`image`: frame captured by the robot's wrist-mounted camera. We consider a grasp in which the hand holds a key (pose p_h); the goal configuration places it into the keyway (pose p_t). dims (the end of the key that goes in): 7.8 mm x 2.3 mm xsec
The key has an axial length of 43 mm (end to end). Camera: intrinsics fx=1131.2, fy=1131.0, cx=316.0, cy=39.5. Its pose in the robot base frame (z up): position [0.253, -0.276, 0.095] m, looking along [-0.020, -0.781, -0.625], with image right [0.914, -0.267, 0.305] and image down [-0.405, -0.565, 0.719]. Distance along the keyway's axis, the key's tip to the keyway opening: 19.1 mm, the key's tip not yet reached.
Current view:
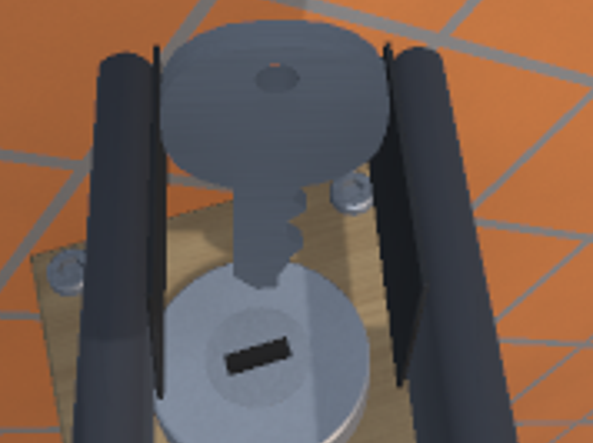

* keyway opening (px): [258, 356]
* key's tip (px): [266, 280]
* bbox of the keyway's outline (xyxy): [223, 336, 293, 376]
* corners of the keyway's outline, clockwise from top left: [223, 355], [286, 336], [293, 356], [229, 376]
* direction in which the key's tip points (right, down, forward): [-0.06, 0.67, 0.74]
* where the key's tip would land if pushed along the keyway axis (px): [274, 352]
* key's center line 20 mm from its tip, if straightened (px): [256, 185]
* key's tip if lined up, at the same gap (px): [248, 284]
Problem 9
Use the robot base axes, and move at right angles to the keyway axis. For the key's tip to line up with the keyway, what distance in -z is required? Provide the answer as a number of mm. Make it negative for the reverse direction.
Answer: 0
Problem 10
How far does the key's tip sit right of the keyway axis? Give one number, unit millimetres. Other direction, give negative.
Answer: 2
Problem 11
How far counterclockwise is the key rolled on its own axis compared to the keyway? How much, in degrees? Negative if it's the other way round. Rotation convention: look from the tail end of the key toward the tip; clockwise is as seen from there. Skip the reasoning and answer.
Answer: -14
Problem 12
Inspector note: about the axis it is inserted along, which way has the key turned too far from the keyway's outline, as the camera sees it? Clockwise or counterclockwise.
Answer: clockwise
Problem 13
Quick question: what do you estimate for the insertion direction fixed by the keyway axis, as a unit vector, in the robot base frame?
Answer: [-0.26, -0.96, 0.00]
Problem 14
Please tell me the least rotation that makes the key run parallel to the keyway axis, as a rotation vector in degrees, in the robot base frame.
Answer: [0, 0, 4]
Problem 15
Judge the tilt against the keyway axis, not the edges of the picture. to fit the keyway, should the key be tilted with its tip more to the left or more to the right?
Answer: right
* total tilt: 4°
